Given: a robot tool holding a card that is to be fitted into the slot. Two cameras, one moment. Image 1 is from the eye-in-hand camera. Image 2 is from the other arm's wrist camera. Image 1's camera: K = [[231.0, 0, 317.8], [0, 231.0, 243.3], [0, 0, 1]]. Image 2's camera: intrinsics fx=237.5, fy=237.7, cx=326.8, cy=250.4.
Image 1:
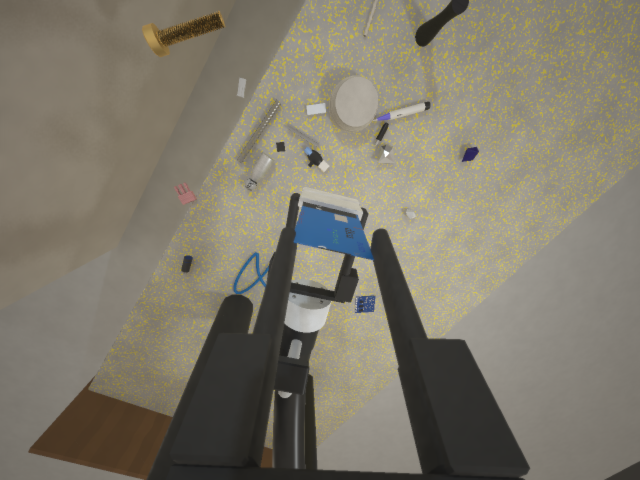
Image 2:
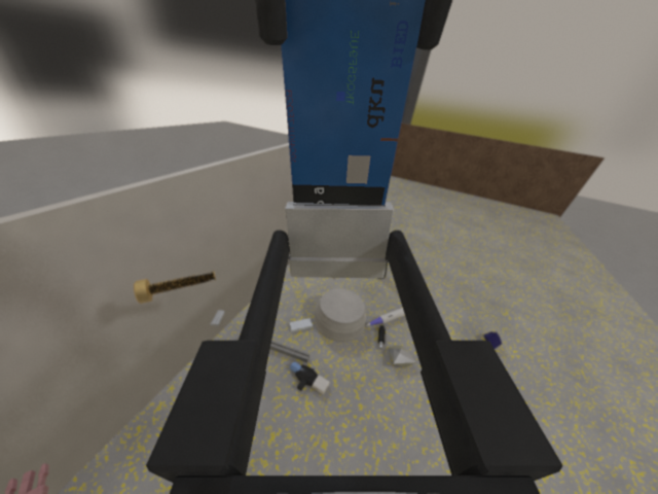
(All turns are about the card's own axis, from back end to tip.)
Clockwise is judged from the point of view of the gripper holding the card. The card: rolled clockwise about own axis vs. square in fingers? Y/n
yes

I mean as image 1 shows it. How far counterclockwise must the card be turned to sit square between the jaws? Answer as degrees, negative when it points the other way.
12.9

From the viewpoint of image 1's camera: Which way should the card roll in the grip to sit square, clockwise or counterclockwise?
counterclockwise

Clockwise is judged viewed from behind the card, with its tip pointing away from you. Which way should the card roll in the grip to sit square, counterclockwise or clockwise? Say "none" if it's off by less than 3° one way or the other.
counterclockwise
